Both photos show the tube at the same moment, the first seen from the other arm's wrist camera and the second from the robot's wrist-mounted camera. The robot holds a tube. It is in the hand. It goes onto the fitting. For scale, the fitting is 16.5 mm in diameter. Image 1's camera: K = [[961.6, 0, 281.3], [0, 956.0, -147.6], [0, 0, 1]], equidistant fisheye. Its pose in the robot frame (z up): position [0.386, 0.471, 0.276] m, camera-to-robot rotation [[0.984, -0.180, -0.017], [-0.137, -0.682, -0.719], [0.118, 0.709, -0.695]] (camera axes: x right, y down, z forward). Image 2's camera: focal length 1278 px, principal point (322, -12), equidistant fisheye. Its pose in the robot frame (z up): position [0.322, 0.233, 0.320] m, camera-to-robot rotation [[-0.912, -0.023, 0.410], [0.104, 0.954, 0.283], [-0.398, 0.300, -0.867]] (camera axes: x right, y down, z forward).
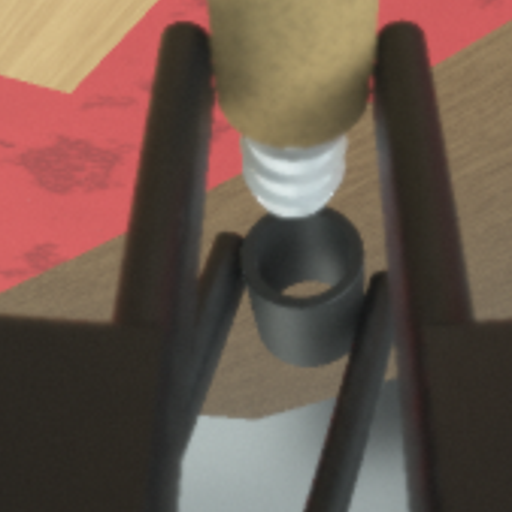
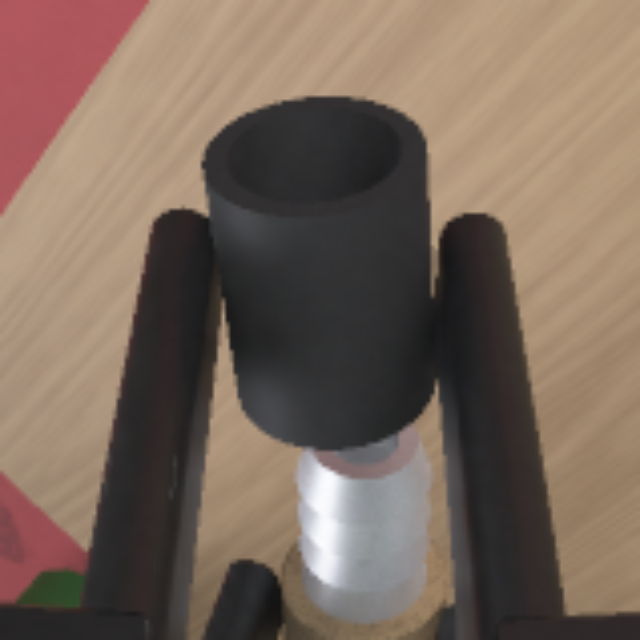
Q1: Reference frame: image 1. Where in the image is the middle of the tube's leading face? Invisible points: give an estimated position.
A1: (302, 253)
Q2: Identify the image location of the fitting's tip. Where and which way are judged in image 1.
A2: (293, 184)
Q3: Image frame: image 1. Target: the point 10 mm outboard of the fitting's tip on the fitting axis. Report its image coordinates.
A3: (293, 214)
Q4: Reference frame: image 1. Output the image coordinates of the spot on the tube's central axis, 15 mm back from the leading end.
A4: (306, 288)
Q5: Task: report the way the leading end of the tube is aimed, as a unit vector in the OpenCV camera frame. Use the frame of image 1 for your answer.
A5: [-0.07, -0.78, -0.63]
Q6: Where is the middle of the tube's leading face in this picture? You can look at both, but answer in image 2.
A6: (336, 382)
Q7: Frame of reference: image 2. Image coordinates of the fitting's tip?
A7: (364, 439)
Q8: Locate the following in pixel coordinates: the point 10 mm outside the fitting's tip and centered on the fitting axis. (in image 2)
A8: (364, 379)
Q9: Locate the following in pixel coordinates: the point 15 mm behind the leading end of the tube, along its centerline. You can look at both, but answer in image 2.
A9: (326, 273)
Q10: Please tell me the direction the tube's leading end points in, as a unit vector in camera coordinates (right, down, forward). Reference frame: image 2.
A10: [0.08, 0.90, 0.42]
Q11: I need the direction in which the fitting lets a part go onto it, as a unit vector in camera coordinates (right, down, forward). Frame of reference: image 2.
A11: [0.02, 0.90, 0.44]
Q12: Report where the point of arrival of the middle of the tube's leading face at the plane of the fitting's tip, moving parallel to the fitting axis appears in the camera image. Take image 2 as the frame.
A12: (338, 470)
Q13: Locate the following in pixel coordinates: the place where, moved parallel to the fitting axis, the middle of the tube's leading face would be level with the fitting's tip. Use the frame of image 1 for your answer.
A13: (302, 213)
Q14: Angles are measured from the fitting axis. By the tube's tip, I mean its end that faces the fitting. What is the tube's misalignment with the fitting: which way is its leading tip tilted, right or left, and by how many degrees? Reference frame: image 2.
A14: Right, 3 degrees
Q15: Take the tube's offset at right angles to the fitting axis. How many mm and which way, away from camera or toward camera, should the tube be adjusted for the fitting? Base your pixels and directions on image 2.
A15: 5 mm away from the camera.
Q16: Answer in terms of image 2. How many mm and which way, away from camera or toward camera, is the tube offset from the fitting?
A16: 5 mm toward the camera.
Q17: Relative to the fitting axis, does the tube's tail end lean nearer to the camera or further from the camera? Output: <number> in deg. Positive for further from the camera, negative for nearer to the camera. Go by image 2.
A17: 2
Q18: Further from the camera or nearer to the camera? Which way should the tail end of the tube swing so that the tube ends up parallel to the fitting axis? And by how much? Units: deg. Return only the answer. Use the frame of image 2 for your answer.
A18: 2 degrees nearer
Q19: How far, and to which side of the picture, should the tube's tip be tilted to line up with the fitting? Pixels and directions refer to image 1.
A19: 4° to the right
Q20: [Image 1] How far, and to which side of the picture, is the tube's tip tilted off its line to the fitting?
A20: 4° to the left
